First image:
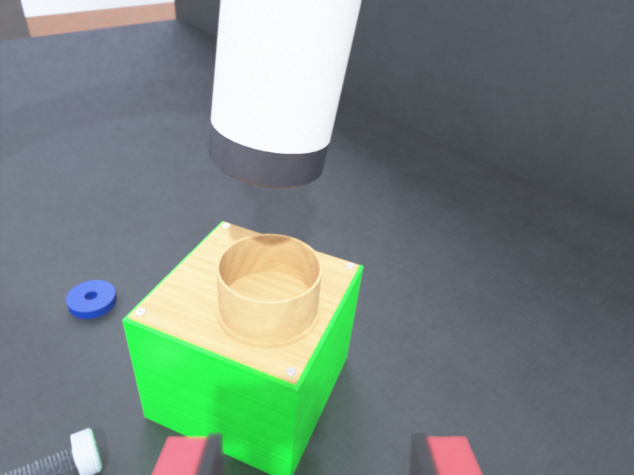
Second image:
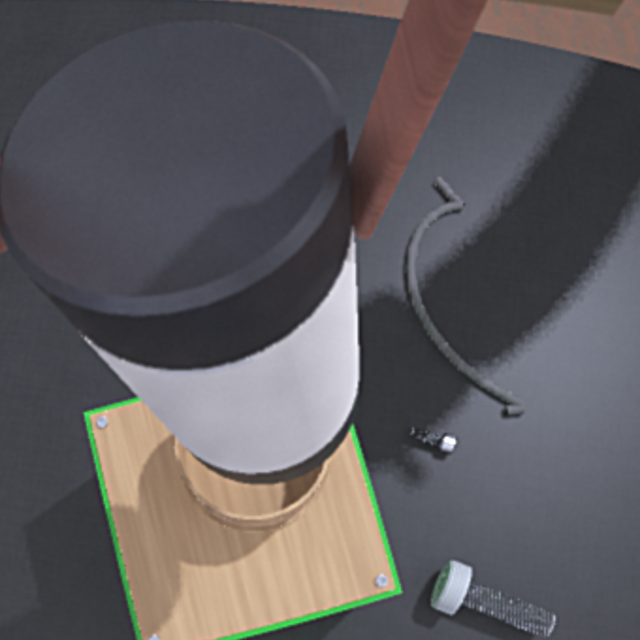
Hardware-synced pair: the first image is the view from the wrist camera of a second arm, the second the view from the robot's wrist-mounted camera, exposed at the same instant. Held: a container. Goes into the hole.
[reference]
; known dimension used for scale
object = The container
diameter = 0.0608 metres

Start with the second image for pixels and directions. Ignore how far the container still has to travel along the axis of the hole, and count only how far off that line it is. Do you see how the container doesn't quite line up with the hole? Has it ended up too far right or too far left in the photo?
It's ended up too far right.
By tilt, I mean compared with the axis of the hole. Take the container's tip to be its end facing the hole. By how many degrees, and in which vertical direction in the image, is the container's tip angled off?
3° down
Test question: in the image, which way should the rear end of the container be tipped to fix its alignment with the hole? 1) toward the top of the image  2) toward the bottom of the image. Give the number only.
2
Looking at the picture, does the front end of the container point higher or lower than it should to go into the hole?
lower
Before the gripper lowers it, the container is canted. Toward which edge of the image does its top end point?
Left
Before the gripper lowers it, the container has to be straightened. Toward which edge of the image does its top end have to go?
Right
